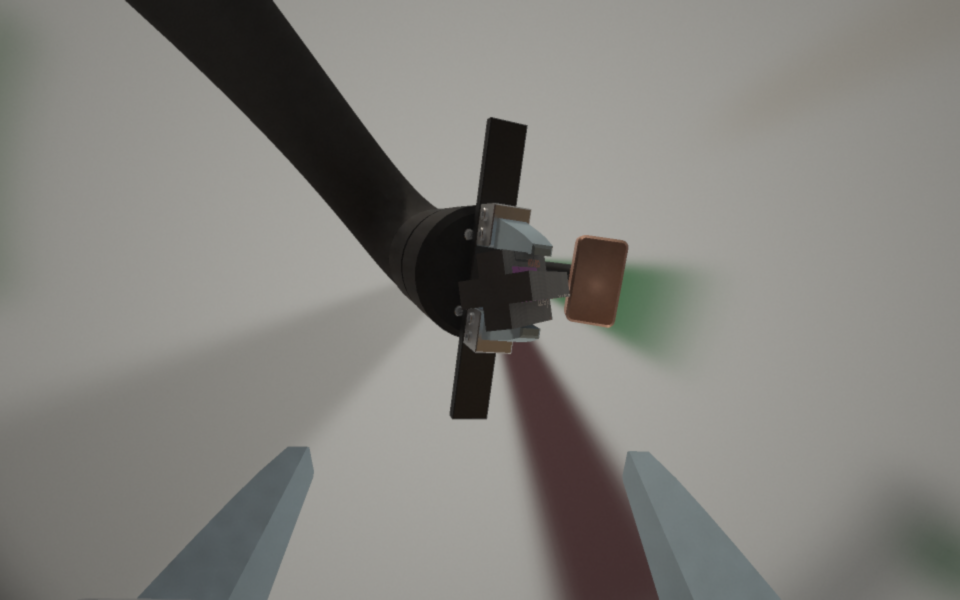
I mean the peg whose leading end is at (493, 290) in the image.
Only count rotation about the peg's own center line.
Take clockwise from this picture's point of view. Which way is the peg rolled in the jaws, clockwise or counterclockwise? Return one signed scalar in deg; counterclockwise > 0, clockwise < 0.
17
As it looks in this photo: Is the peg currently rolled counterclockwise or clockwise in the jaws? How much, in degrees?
Counterclockwise, 17°
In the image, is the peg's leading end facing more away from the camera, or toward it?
Toward
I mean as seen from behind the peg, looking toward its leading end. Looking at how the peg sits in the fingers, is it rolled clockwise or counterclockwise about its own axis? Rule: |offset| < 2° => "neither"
Clockwise
